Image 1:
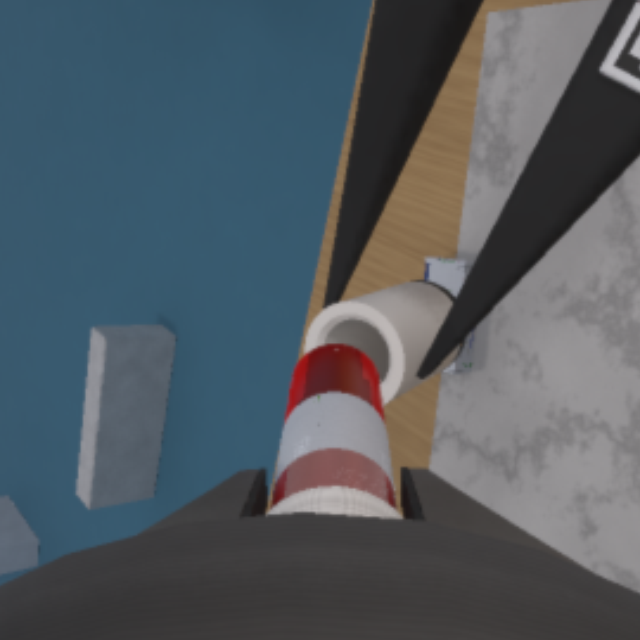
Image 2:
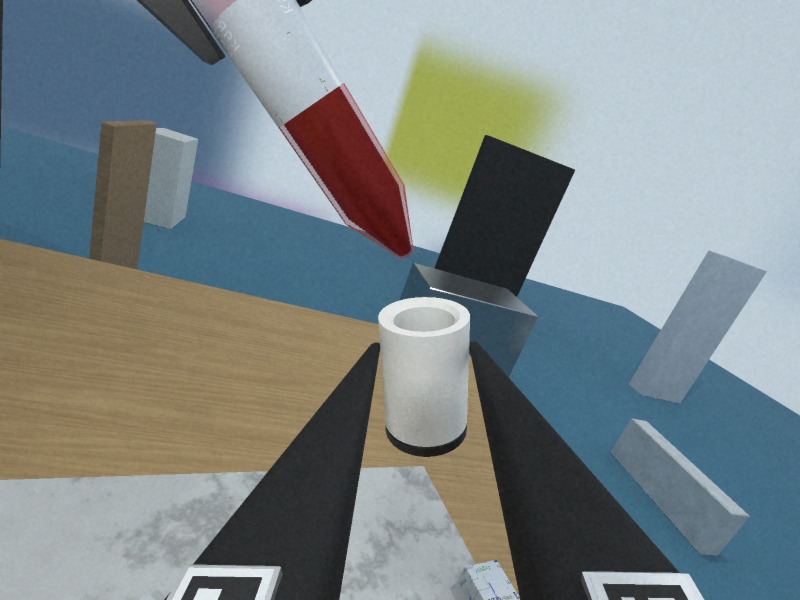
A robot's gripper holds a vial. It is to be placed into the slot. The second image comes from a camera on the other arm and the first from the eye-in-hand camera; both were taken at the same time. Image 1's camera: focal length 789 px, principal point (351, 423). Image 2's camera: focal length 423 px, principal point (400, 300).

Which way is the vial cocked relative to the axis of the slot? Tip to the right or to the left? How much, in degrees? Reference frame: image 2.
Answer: 28° right
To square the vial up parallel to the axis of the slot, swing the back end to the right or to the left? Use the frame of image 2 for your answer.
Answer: Right
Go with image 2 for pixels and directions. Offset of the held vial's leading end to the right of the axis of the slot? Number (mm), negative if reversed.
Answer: -6
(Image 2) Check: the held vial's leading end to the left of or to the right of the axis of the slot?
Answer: Left
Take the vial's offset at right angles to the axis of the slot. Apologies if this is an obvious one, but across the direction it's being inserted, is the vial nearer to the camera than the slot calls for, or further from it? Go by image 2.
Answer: nearer
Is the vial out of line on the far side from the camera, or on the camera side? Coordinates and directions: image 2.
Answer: On the camera side, 10 mm.
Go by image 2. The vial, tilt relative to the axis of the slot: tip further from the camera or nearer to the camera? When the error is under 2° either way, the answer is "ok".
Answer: Further
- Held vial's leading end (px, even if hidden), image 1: (336, 359)
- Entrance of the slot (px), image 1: (353, 358)
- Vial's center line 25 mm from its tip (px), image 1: (335, 391)
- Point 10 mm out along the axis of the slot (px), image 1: (337, 364)
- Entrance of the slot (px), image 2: (423, 315)
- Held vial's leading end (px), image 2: (406, 253)
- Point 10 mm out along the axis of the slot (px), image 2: (423, 291)
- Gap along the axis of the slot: 29 mm
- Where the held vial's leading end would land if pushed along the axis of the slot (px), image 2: (408, 327)
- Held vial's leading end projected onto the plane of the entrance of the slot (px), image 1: (380, 340)
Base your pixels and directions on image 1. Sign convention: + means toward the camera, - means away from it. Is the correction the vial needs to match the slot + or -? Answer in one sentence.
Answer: The correction is -.
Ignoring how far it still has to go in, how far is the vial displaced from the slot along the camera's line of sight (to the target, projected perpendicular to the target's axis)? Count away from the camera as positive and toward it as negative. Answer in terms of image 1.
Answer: -12 mm
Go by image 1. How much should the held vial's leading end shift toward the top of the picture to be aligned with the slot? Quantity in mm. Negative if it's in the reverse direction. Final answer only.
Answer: -2
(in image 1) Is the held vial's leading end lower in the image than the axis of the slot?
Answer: No
